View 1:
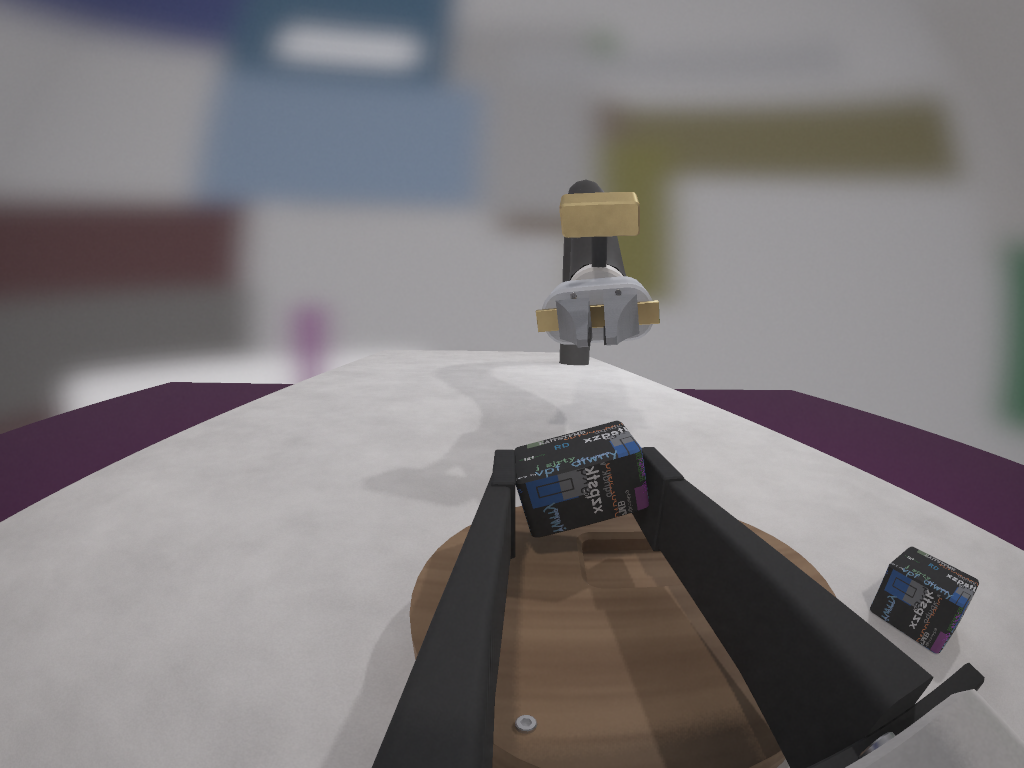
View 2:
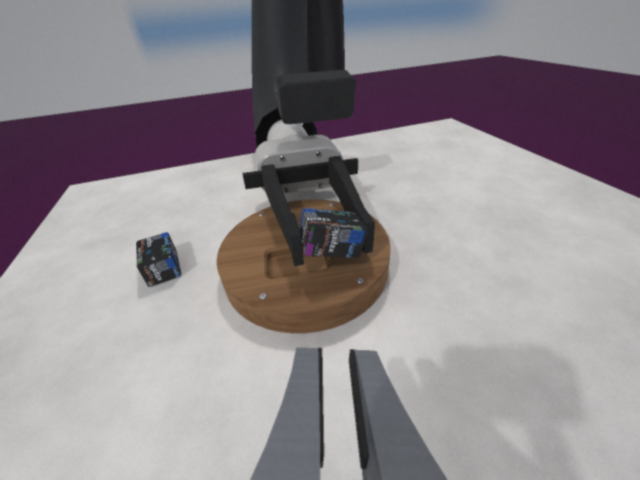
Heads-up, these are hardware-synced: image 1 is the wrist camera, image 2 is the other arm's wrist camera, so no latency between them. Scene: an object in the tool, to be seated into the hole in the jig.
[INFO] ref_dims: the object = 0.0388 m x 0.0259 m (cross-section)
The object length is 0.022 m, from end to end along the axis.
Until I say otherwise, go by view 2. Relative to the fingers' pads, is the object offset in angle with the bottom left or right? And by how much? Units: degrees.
left, 15°
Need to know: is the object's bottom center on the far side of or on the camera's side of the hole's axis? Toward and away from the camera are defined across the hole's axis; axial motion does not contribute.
camera's side
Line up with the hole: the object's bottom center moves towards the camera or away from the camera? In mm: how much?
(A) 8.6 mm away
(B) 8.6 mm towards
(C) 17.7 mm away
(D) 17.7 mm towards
A
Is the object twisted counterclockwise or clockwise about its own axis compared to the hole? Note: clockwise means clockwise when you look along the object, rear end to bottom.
counterclockwise
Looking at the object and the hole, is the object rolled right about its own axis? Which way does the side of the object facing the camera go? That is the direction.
yes
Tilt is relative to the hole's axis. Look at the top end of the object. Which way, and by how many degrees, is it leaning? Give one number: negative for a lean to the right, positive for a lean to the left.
-16°
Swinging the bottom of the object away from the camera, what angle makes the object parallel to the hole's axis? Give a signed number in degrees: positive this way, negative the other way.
8
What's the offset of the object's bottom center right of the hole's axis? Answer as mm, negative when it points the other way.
22.7
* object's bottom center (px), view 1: (585,504)
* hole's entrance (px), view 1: (648,556)
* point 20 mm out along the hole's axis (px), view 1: (657,504)
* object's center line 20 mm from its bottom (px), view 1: (573,453)
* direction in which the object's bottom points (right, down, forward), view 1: [0.26, 0.93, 0.25]
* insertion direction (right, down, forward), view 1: [-0.03, 0.99, 0.16]
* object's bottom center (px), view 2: (328,247)
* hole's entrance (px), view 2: (296,258)
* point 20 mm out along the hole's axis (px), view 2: (293,236)
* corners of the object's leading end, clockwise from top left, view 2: (298,236), (347,239), (359,257), (305,256)
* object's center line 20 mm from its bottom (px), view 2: (334,220)
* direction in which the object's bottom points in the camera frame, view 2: [-0.20, 0.86, 0.47]
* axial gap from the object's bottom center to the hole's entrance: 14.9 mm
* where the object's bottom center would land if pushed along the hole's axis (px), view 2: (329,263)
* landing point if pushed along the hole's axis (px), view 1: (581,541)
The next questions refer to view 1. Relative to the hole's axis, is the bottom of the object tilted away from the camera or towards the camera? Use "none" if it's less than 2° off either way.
away
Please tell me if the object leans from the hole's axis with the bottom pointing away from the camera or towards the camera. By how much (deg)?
away, 11°
